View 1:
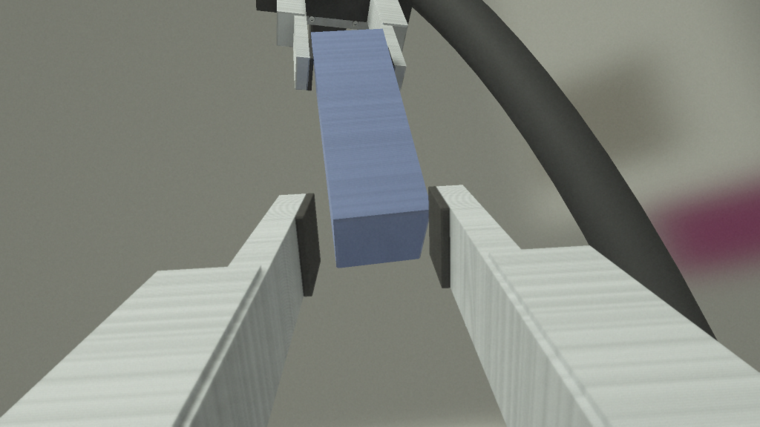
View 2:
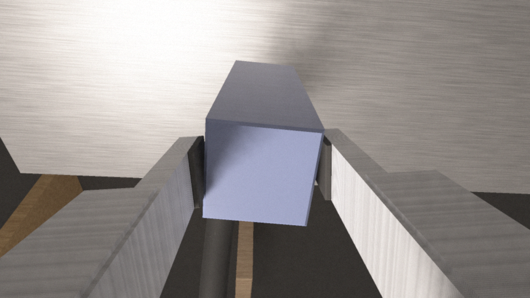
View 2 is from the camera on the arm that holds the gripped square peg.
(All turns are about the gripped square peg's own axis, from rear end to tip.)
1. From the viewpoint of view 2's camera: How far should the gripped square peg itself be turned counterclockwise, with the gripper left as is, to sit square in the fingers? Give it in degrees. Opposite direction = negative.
8
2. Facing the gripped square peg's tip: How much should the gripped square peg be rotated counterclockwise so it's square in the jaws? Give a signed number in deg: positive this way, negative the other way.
-8
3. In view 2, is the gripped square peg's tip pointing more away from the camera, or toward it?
Away
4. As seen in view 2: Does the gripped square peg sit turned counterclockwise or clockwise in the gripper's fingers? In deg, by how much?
8° clockwise
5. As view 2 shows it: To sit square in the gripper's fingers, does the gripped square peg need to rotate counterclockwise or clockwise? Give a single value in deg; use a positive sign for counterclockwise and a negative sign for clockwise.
8
